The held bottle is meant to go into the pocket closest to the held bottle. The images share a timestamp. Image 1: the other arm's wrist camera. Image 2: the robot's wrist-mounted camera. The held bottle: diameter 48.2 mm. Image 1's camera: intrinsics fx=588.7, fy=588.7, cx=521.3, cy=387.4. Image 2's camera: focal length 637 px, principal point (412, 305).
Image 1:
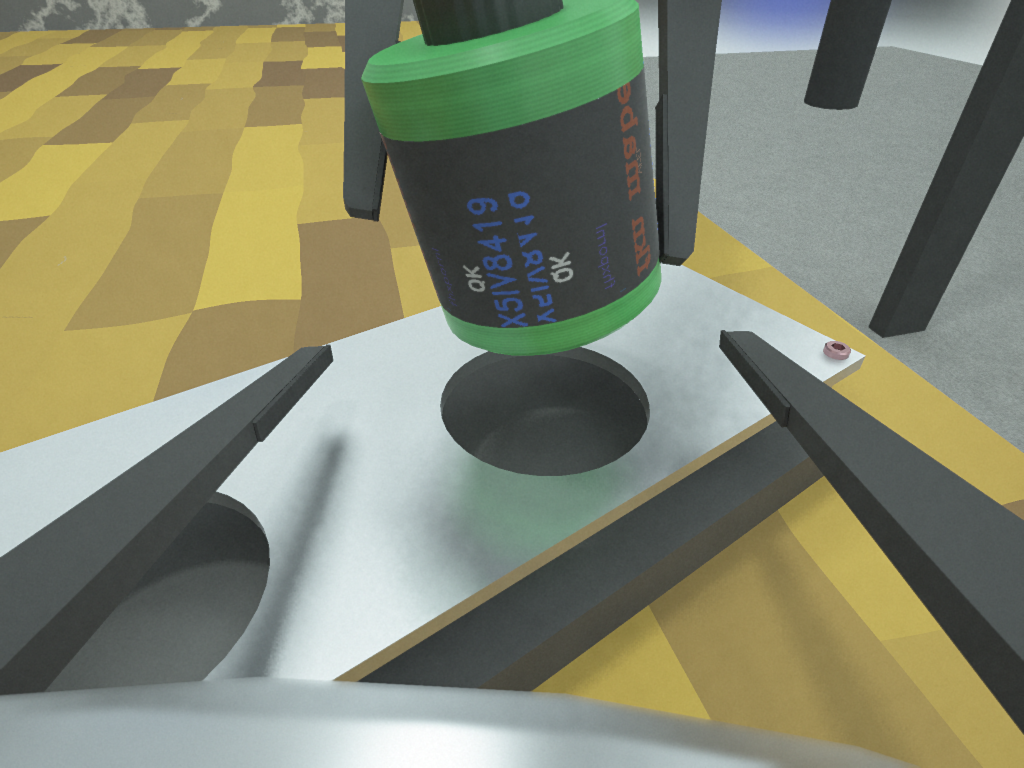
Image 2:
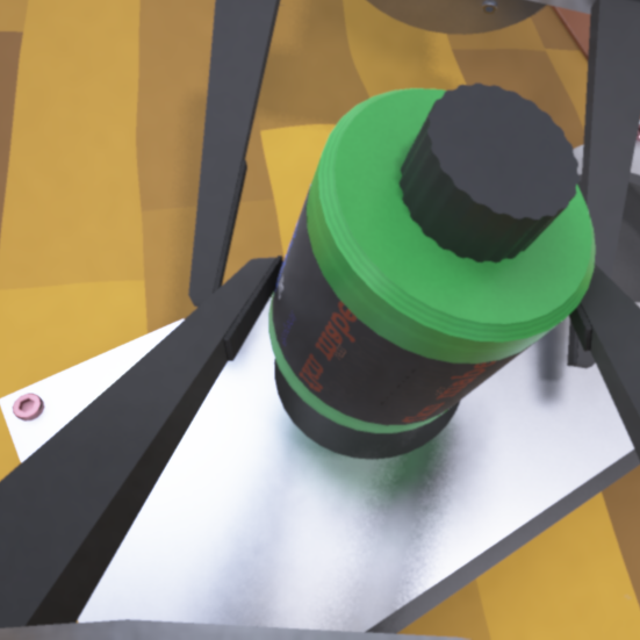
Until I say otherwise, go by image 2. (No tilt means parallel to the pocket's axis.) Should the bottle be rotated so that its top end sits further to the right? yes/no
no
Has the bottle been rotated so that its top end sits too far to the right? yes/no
yes
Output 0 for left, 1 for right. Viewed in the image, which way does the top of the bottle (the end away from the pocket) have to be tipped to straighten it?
0
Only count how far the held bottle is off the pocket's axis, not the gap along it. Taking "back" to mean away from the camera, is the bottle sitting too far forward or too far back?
too far forward
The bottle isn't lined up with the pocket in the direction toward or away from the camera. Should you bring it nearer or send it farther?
Farther
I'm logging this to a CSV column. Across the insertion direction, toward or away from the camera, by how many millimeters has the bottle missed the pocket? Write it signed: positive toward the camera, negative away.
3.7
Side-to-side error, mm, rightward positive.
-0.8 mm
